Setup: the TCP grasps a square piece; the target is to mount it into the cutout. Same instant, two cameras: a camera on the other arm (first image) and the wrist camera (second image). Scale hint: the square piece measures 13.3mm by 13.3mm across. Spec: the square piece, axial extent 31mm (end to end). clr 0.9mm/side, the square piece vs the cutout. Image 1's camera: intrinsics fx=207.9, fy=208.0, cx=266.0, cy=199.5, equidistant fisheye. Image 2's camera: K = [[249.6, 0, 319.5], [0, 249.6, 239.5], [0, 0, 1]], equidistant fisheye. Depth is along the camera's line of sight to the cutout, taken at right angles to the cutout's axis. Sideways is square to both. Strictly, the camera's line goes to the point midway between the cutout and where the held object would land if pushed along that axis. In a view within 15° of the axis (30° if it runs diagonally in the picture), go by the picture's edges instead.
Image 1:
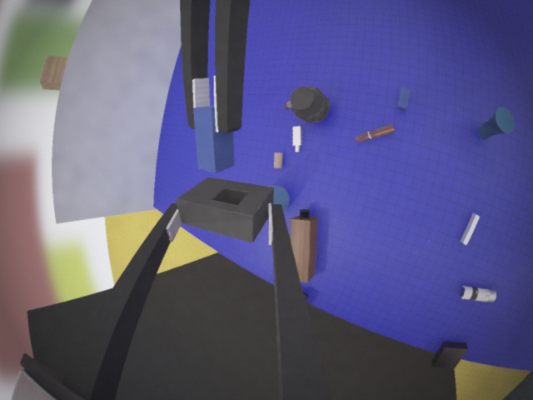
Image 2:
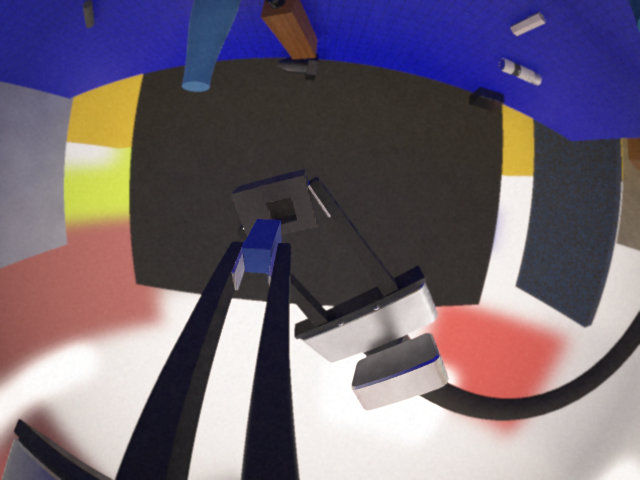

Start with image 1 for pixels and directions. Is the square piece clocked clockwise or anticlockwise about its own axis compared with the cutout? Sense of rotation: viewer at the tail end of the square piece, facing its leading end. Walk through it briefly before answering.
Across its leading end, its midline runs from (206, 171) to (225, 164)
Matched to the cutout, that would run from (209, 171) to (222, 163)
So it's rolled about 16° clockwise
Answer: Clockwise
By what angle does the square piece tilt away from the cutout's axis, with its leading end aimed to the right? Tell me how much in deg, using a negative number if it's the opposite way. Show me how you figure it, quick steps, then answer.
Leading end at (216, 167)
30 mm back along its center line: (213, 108)
If it were straight, that would be at (213, 108)
The difference has a component of 0.9 px to the left
At about 2.1 px/mm, that's 0.9 / 2.1 = 0.4 mm
Its tail end leans asin(0.4 / 30) = 1° that way, so its leading end points to the right
Answer: +1
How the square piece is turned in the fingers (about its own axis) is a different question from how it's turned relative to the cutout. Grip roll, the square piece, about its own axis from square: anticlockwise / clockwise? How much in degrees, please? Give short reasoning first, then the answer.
Across its leading end, its midline runs from (206, 171) to (225, 164)
Square in the fingers, that would run from (206, 171) to (225, 164)
So it's rolled about 0°
Answer: 0°
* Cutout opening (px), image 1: (230, 195)
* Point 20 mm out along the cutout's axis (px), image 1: (229, 160)
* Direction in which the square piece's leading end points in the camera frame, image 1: [-0.01, 0.89, 0.46]
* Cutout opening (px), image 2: (281, 211)
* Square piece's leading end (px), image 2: (269, 230)
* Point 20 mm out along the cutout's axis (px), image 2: (277, 226)
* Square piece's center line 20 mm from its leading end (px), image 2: (262, 248)
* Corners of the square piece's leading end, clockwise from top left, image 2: (257, 218), (280, 219), (281, 241), (258, 240)
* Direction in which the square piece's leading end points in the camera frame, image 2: [0.00, -0.48, 0.88]
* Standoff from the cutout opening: 16.2 mm
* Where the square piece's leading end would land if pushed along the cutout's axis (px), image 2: (273, 218)
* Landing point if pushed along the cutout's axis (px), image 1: (218, 195)
